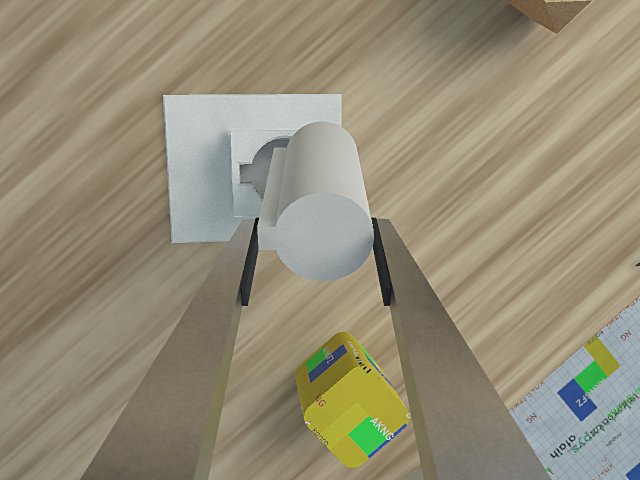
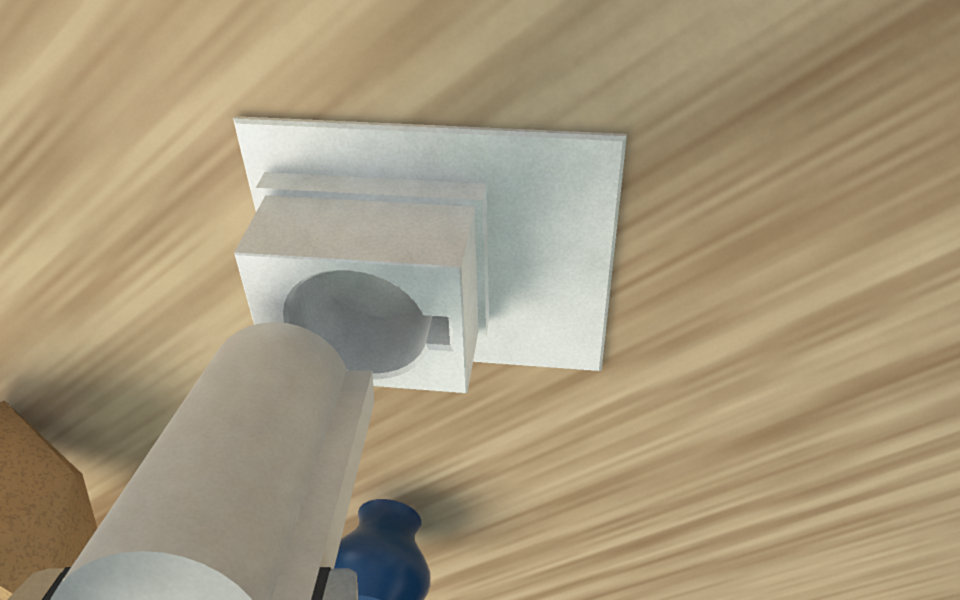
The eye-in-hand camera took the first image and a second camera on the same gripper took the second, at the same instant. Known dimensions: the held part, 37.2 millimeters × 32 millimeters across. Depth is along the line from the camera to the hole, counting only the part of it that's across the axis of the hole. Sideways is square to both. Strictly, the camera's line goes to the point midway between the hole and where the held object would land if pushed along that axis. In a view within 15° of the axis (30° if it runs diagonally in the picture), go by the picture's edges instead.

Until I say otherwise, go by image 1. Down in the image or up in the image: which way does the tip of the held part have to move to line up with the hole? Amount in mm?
Down, 7.6 mm

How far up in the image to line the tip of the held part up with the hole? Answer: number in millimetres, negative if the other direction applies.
-7.6

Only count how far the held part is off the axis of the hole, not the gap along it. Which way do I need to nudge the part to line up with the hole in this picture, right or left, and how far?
Left, 15.4 mm

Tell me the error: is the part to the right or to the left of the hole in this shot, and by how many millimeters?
To the right, 15.4 millimeters

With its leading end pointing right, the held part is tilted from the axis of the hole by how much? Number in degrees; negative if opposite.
6

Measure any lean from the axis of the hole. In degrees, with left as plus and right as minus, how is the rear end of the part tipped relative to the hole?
+6°

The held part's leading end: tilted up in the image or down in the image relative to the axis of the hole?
Up

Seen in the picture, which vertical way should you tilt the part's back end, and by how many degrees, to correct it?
Up, 20°
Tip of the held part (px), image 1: [321, 156]
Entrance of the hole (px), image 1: [285, 173]
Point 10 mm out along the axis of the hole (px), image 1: [286, 173]
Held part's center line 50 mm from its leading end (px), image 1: [322, 202]
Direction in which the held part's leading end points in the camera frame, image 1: [0.00, -0.47, 0.88]
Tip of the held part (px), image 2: [280, 386]
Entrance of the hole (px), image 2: [356, 327]
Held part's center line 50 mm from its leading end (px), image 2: [216, 522]
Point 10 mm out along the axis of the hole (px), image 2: [346, 358]
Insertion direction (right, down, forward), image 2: [0.12, -0.67, 0.74]
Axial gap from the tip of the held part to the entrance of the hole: 13.3 mm
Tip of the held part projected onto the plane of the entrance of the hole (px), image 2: [296, 345]
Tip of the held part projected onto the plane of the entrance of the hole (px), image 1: [318, 156]

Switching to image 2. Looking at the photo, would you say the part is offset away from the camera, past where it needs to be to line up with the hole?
Yes

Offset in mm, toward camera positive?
-12.7 mm
